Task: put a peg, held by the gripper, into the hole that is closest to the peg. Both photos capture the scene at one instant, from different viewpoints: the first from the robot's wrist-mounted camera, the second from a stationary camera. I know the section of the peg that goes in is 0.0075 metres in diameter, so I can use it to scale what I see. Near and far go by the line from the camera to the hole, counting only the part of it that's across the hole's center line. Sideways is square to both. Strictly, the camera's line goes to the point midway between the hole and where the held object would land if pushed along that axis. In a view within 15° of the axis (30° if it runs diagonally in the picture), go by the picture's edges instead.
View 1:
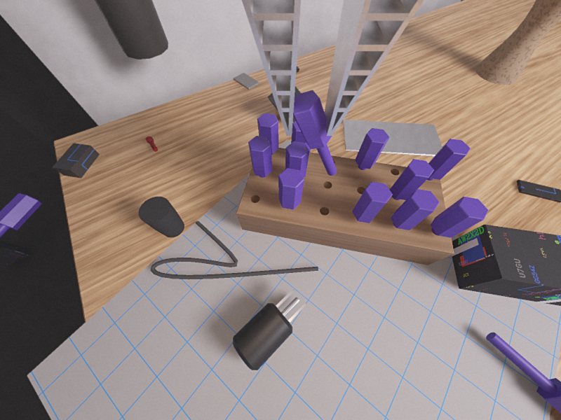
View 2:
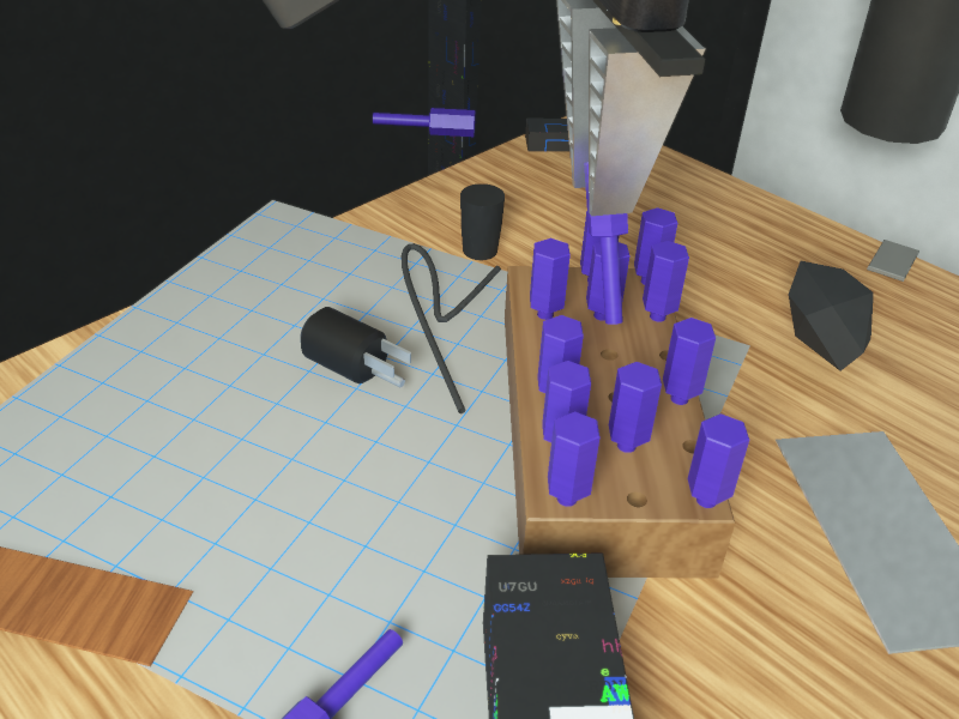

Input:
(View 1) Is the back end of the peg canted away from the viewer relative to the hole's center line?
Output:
no
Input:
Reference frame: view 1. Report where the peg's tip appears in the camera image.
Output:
[331, 171]
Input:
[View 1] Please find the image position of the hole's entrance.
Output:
[327, 184]
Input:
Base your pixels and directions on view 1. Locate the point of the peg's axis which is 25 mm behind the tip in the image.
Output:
[324, 152]
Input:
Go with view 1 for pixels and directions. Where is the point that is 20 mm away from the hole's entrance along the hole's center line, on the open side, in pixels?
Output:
[332, 170]
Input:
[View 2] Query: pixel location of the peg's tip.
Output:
[614, 322]
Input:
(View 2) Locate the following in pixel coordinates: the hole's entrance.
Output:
[609, 354]
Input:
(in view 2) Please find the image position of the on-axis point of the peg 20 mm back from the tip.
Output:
[611, 277]
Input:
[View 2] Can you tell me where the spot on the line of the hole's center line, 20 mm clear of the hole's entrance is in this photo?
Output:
[614, 319]
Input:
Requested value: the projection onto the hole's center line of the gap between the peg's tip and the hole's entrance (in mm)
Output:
18.4
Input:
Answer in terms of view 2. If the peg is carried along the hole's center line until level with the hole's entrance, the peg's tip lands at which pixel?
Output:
[609, 354]
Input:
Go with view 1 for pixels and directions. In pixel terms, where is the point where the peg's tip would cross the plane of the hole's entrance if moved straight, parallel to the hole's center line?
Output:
[327, 185]
